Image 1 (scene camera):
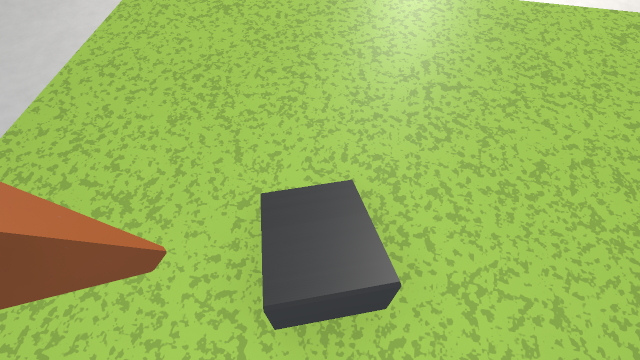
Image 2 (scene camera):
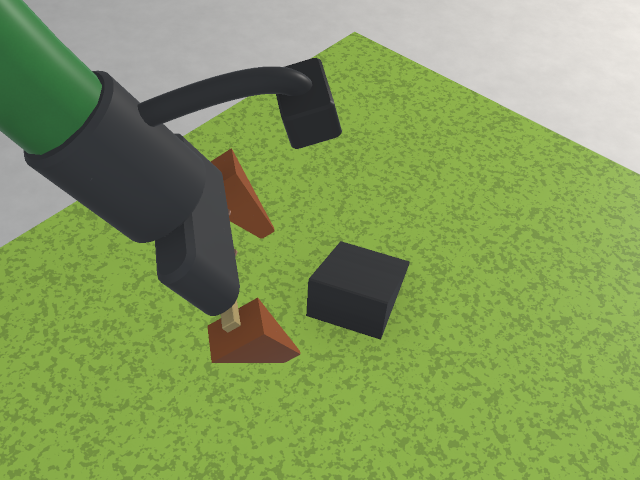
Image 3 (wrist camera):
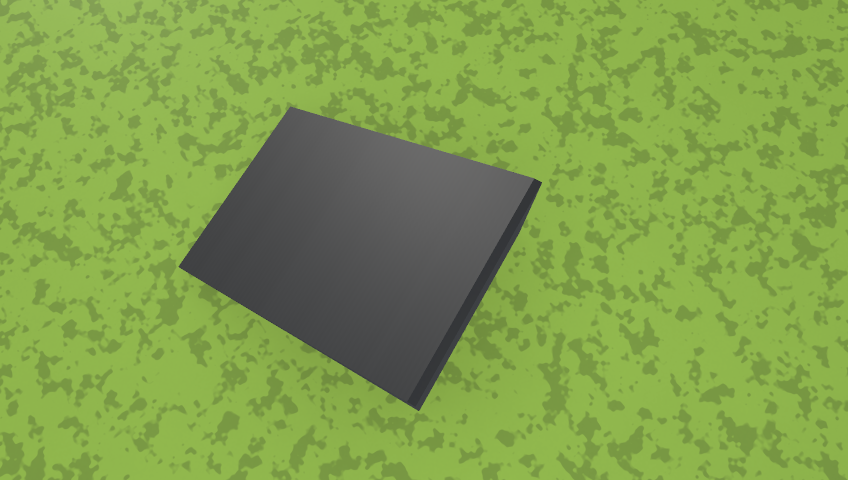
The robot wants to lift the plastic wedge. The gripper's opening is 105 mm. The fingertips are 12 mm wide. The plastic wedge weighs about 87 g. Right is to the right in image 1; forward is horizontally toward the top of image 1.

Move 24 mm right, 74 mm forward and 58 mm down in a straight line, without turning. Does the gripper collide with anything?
Yes.
